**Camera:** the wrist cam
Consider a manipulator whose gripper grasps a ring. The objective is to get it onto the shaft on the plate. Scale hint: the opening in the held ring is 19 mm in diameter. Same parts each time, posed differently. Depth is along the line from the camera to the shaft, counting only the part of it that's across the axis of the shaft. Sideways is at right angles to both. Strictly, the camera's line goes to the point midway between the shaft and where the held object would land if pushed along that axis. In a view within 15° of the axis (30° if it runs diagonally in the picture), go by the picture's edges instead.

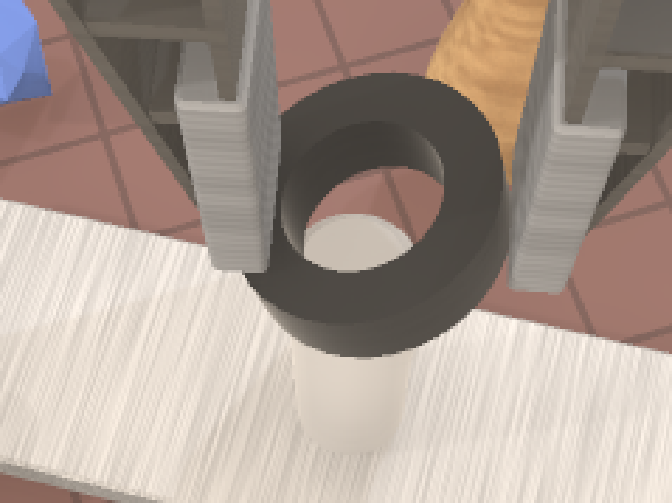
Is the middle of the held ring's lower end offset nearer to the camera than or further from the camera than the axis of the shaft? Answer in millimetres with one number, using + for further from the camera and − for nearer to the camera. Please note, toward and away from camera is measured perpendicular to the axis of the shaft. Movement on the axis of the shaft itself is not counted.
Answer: 1

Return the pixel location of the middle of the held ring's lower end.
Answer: (379, 236)

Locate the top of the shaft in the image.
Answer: (353, 264)

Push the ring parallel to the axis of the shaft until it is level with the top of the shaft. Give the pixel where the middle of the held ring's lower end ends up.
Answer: (377, 259)

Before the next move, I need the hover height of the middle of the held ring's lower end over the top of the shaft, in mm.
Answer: 5

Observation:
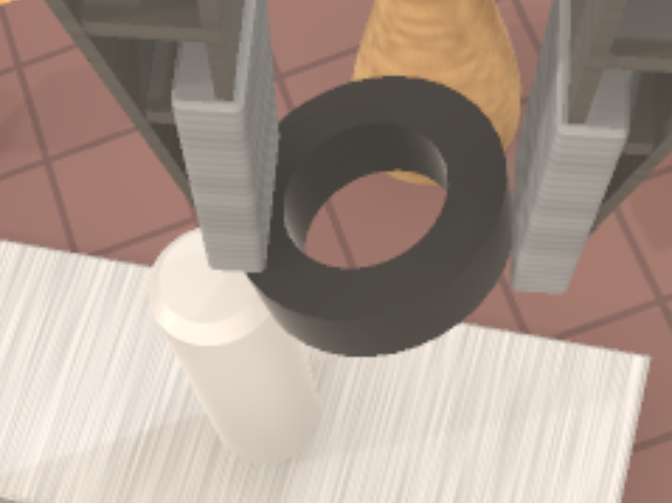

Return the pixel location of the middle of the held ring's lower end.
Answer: (381, 238)

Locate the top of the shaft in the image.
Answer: (210, 275)

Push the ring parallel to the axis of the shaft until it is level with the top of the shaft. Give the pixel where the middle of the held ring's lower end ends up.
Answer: (383, 256)

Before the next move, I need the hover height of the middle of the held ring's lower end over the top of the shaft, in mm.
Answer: 4

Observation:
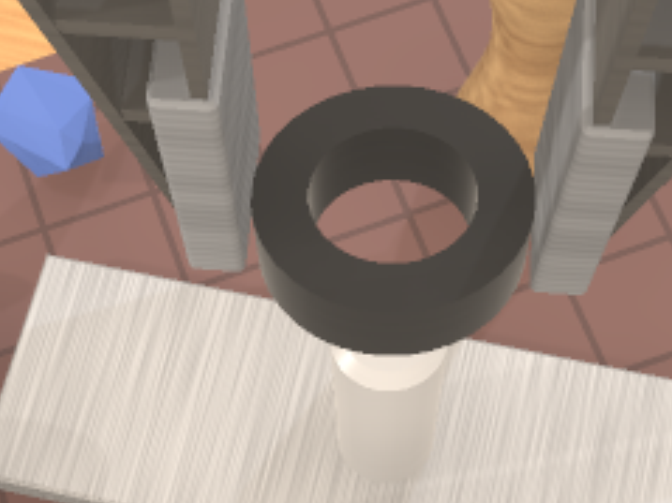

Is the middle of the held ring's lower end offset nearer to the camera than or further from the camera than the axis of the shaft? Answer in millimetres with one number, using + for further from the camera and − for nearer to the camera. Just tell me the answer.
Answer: -2

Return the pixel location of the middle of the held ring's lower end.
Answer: (391, 243)

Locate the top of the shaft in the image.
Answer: (389, 329)

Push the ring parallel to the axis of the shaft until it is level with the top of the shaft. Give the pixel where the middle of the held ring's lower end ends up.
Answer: (388, 340)

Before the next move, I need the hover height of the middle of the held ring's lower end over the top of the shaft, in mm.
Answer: 25

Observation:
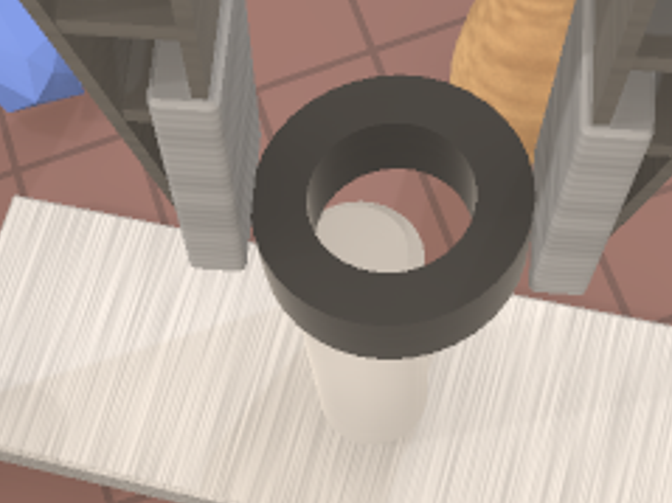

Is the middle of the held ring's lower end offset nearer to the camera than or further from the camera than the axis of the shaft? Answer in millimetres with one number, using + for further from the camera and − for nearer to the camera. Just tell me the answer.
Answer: 0

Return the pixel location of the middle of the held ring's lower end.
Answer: (393, 238)

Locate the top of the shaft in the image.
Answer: (354, 253)

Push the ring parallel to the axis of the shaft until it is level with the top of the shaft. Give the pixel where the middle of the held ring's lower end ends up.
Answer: (394, 251)

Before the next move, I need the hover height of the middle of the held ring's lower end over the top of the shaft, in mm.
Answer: 3

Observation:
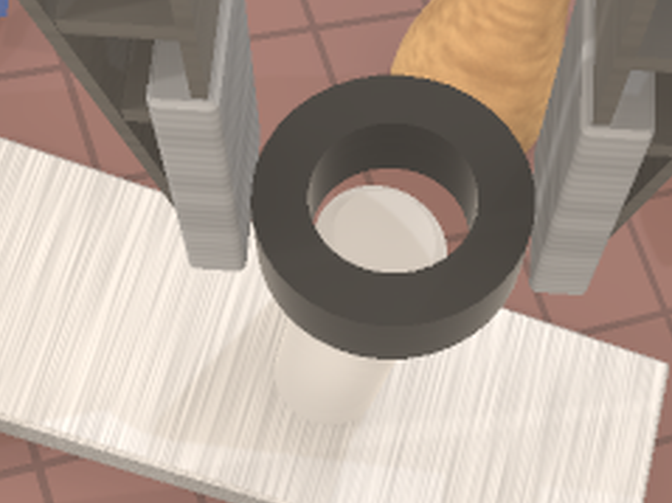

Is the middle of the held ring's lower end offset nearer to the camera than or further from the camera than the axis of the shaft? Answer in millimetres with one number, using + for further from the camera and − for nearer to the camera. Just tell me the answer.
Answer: -3

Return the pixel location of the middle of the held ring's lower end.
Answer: (390, 238)

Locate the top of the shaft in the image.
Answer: (384, 237)

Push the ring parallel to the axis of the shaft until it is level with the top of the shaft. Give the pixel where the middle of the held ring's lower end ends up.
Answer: (381, 256)

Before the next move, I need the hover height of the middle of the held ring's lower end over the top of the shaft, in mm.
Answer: 4

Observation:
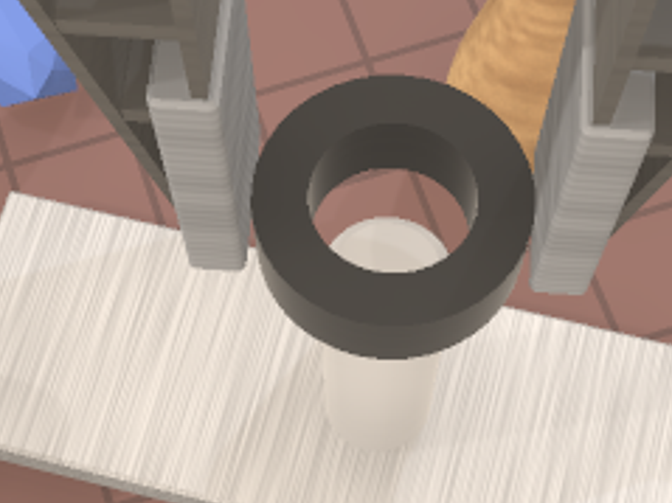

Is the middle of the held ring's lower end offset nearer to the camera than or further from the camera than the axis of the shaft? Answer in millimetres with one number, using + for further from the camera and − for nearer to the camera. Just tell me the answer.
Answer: 0

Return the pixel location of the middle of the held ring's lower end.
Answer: (390, 238)

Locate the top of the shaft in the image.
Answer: (387, 268)

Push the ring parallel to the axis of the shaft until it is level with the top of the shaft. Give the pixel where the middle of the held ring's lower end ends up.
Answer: (387, 268)

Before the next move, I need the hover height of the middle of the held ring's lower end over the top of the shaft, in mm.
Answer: 7

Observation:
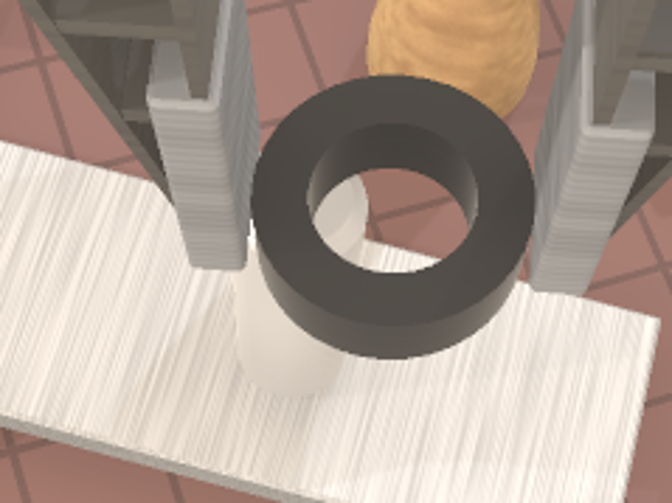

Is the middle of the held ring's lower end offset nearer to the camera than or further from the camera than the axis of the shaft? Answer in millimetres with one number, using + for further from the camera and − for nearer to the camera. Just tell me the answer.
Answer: -5

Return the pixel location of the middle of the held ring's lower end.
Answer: (390, 238)

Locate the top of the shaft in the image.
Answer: (299, 195)

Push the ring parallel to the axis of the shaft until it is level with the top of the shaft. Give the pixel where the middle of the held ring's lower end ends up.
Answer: (388, 243)

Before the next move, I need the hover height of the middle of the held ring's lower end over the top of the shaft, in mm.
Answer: 1

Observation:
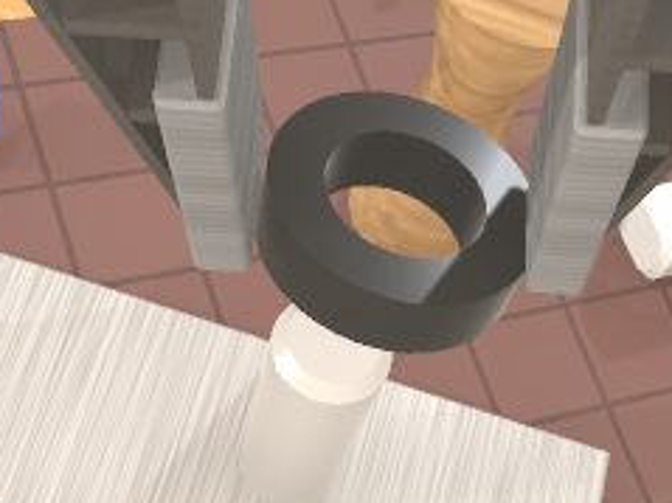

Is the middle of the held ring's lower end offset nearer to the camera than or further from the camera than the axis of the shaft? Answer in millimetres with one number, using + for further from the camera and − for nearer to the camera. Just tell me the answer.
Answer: 1

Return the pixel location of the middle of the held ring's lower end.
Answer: (386, 246)

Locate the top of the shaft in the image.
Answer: (334, 340)

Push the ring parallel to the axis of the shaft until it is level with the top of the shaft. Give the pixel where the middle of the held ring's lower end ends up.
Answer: (349, 339)

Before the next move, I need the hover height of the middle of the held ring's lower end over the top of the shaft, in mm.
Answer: 22
